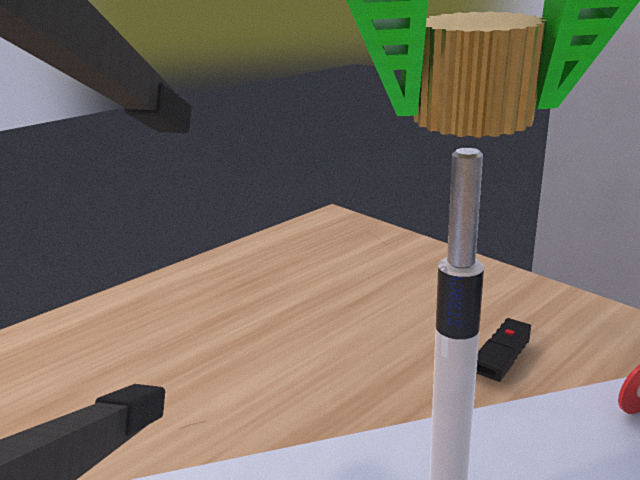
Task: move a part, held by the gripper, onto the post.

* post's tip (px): [467, 151]
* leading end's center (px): [472, 118]
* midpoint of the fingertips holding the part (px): [474, 106]
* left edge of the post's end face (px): [455, 150]
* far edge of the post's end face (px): [467, 147]
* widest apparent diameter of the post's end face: 24 px
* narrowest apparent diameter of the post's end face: 6 px
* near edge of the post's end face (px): [467, 154]
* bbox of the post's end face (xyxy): [455, 147, 479, 154]
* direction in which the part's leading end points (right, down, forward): [0.05, 0.88, 0.48]
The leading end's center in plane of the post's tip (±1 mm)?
no
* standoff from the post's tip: 7.6 mm
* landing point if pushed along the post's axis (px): [470, 153]
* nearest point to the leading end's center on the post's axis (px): [469, 116]
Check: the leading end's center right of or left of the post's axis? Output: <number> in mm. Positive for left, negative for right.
-0.5
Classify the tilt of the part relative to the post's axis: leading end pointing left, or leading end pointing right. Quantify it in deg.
left, 1.0°
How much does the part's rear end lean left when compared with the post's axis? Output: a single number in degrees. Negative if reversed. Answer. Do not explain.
-1.0
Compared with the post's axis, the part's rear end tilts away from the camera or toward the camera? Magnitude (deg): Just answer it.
toward, 3.8°
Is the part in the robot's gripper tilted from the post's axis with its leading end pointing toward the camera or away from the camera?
away
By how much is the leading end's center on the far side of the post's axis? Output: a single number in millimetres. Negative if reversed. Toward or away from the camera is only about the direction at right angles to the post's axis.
-2.0
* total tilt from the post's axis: 3.9°
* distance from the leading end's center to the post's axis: 2.1 mm
